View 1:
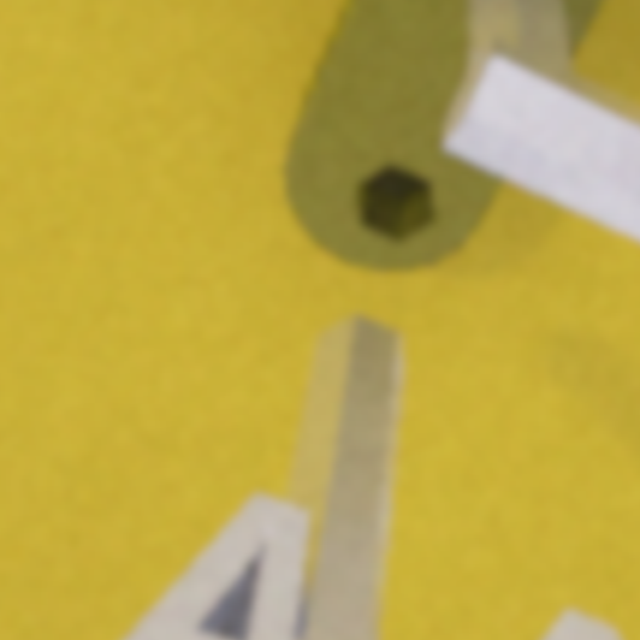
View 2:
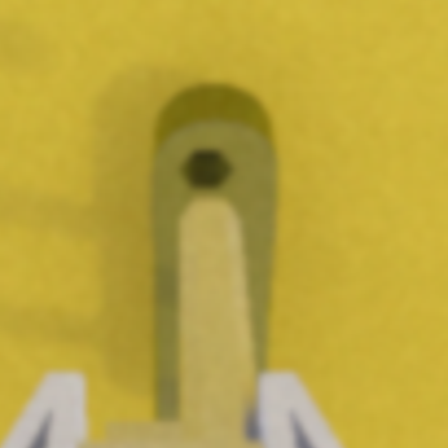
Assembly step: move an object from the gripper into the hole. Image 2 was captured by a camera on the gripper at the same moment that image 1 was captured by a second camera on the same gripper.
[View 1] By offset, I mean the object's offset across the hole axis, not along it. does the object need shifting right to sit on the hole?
yes
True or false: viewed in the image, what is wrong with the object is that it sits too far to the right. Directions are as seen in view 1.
False
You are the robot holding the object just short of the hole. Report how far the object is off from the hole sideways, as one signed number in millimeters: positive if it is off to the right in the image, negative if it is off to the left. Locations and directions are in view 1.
-2 mm
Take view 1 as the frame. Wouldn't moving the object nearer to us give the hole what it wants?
Yes
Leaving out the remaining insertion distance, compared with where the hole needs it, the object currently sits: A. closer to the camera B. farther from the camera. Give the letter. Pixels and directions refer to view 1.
B
